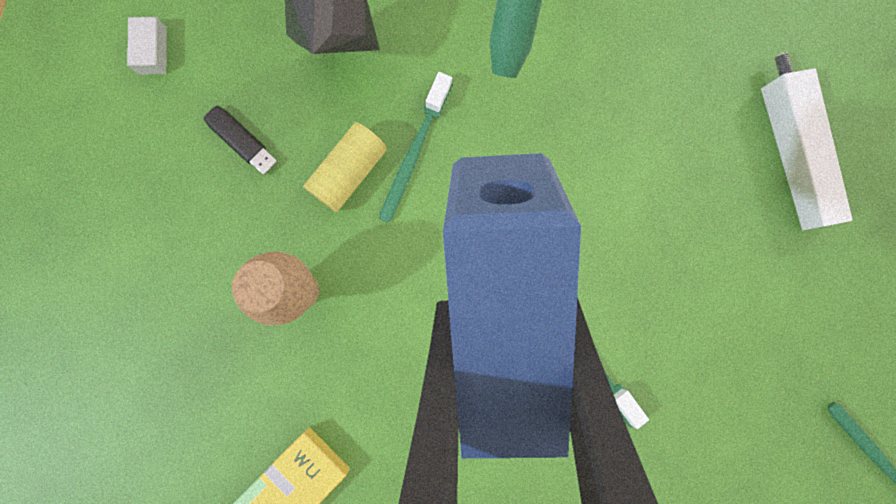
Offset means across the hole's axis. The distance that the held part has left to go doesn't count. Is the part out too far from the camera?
Yes
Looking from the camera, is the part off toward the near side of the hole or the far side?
Far side
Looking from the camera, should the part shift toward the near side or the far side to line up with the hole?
Near side
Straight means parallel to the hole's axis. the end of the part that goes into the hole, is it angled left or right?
left
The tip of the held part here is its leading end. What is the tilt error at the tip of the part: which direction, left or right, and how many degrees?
Left, 13°
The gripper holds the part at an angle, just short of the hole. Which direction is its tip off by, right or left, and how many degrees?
Left, 13 degrees
